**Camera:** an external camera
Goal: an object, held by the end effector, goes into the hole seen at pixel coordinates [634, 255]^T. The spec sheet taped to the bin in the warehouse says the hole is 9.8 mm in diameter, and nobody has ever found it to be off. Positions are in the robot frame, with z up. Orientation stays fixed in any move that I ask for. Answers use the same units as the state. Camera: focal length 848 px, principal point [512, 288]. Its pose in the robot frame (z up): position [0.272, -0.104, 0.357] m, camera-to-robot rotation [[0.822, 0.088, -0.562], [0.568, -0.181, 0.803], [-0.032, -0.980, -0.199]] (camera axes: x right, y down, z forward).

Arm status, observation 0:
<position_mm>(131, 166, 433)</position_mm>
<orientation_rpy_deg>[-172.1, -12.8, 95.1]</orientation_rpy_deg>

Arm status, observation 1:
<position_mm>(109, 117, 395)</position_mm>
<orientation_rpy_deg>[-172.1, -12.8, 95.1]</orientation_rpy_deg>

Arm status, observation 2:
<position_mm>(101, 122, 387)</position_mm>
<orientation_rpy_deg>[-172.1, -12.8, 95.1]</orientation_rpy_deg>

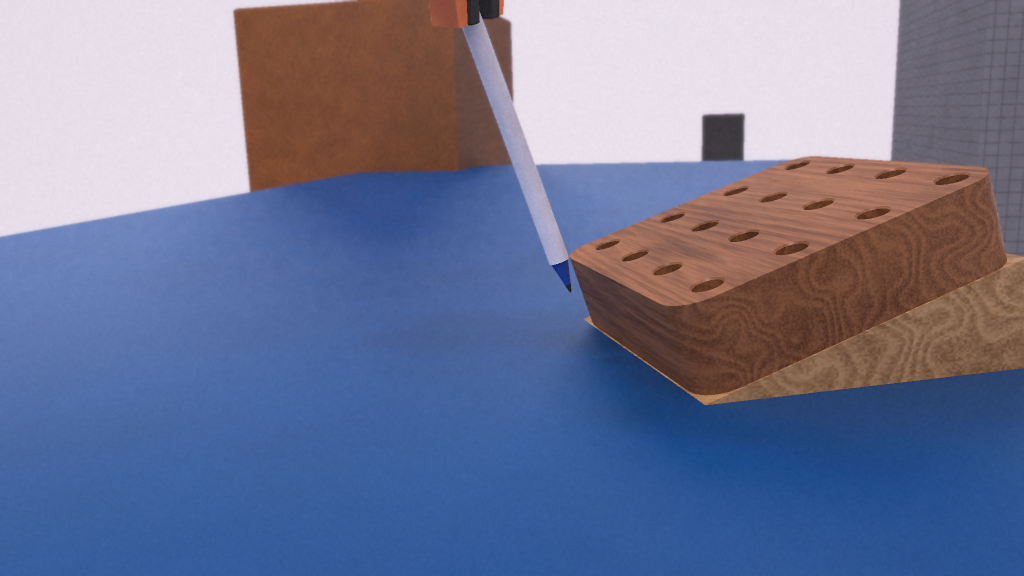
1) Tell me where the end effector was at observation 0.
(131, 166, 433)
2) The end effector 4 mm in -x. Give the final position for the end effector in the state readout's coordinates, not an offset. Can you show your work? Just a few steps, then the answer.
Now at (101, 122, 387)
Move by (-4, 0, 0)
x: 101 - 4 = 97
y: 122 + 0 = 122
z: 387 + 0 = 387
Answer: (97, 122, 387)
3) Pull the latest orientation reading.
[-172.1, -12.8, 95.1]
